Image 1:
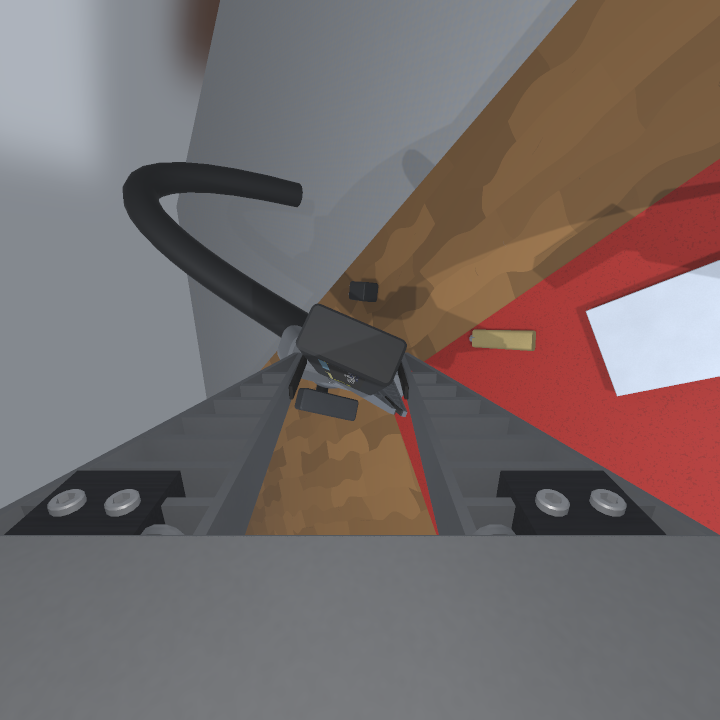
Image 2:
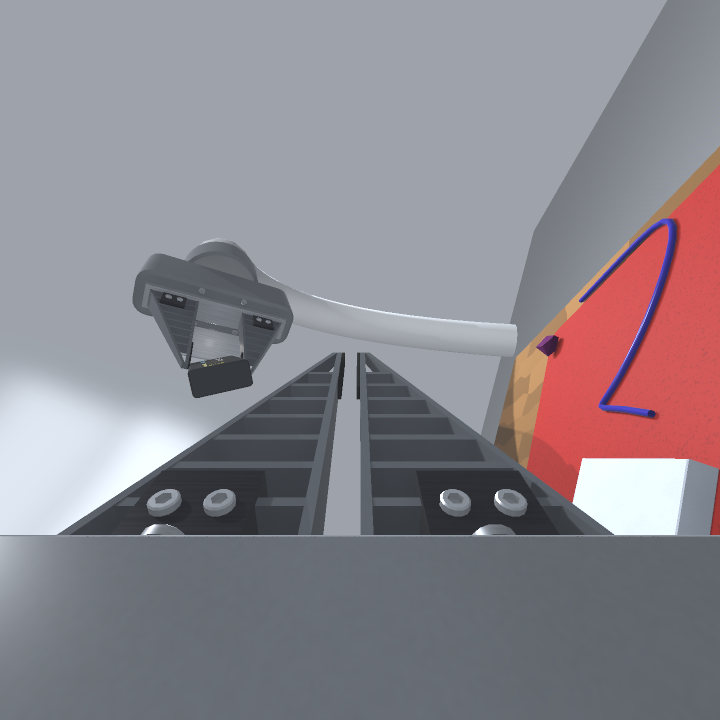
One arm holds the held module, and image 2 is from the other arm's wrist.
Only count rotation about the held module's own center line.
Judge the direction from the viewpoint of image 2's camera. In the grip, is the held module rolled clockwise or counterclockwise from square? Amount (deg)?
Counterclockwise, 23 deg
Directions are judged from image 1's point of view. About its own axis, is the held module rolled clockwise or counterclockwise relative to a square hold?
Clockwise
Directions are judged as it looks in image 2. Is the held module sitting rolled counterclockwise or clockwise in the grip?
Counterclockwise
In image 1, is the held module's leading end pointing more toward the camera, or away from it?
Away
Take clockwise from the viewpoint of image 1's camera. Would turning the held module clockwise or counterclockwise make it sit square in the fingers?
Counterclockwise
